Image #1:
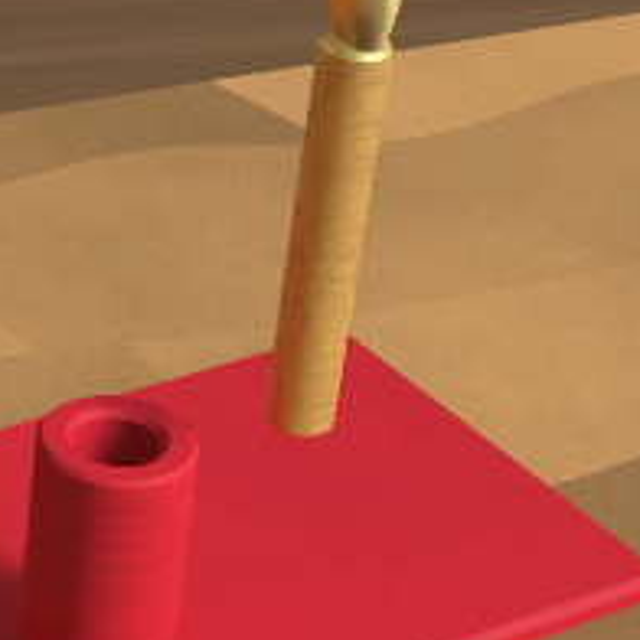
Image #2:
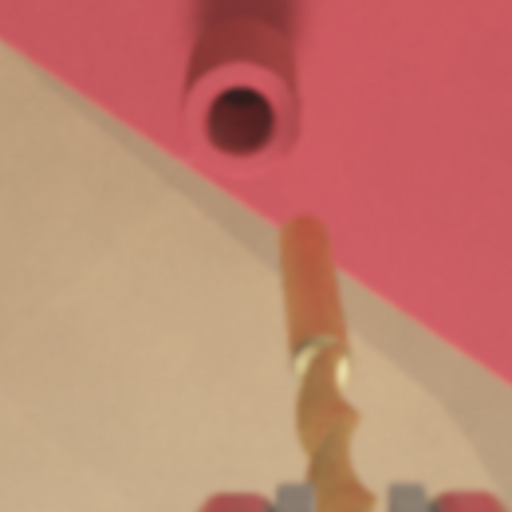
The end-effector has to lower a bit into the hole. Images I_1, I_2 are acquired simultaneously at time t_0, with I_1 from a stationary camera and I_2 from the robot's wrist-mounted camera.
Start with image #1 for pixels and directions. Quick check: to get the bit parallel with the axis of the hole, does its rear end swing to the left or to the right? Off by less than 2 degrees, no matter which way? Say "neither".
neither
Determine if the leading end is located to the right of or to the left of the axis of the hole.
Right
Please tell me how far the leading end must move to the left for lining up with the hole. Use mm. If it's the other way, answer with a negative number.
12.9
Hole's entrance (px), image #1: (117, 436)
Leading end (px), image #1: (297, 423)
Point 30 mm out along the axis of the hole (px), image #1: (157, 77)
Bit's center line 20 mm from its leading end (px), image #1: (334, 185)
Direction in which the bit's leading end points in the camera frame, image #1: [-0.02, 0.87, 0.49]
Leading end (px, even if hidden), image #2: (303, 237)
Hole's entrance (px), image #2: (240, 119)
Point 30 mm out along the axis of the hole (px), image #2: (238, 217)
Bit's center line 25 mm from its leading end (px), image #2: (317, 336)
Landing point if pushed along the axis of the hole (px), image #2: (303, 232)
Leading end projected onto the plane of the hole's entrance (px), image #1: (295, 438)
